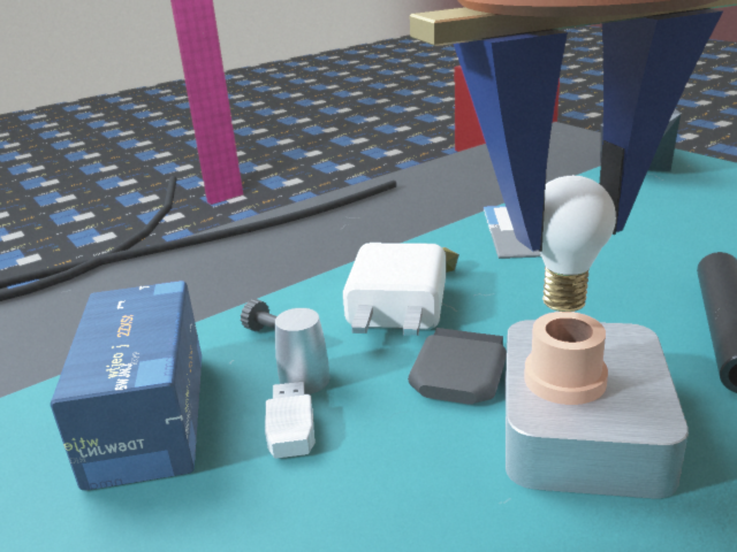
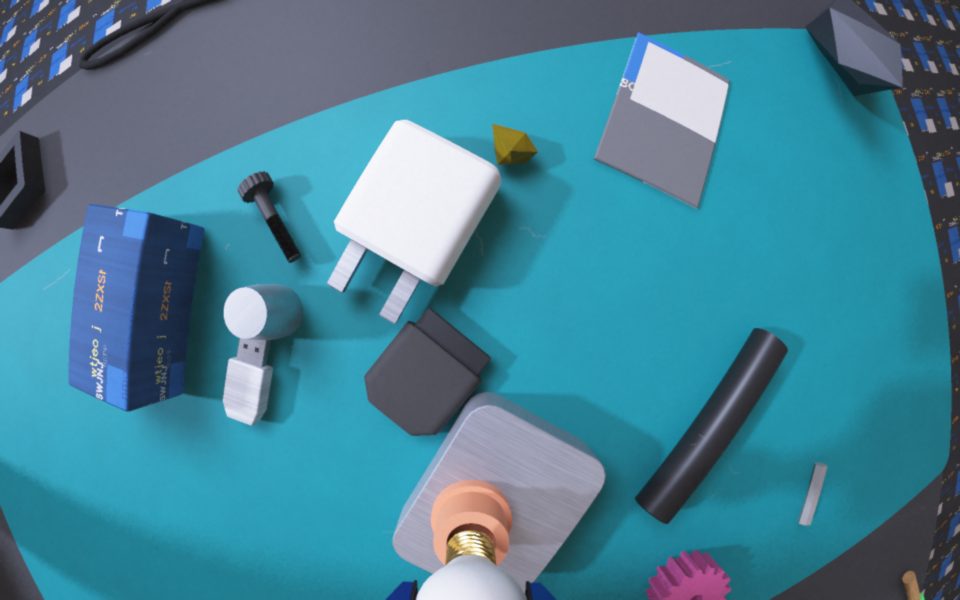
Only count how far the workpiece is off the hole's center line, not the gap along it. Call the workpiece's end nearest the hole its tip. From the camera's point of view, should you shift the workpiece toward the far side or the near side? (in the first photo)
The near side

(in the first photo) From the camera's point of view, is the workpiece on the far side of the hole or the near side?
The far side

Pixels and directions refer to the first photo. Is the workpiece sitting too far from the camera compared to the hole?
Yes

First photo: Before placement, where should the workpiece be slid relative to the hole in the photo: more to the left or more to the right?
It should be slid more to the right.
